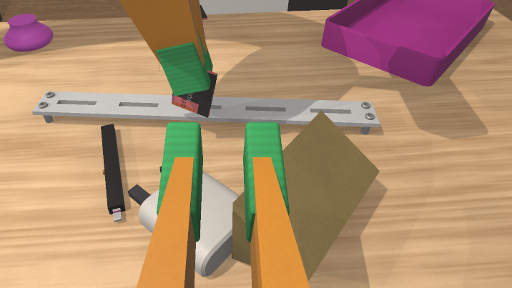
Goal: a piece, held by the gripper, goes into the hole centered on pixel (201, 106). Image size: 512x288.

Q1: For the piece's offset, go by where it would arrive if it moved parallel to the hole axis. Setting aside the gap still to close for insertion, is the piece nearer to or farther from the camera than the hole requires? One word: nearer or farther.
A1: nearer
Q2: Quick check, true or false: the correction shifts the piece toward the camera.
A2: False
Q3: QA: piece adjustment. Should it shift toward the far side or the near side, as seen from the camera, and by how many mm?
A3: Far side, 15.2 mm
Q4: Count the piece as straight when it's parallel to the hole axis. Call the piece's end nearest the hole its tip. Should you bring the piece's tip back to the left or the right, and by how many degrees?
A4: The right, 10.2°
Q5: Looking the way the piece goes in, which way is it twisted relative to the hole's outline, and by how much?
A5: Clockwise, 15.8°
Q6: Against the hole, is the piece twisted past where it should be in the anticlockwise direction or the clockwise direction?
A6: clockwise
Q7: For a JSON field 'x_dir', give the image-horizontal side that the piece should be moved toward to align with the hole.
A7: right
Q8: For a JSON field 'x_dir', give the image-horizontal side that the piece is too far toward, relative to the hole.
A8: left
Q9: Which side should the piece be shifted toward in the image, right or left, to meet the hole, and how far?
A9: Right, 7.3 mm
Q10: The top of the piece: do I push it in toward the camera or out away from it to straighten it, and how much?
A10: Out away from the camera, 4.4 degrees
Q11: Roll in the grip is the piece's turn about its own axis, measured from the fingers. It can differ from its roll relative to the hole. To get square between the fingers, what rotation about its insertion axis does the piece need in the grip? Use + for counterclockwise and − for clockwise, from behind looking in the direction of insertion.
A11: 15.2°
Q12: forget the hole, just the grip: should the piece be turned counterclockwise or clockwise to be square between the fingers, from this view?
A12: counterclockwise
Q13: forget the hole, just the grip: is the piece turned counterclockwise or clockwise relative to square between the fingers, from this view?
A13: clockwise
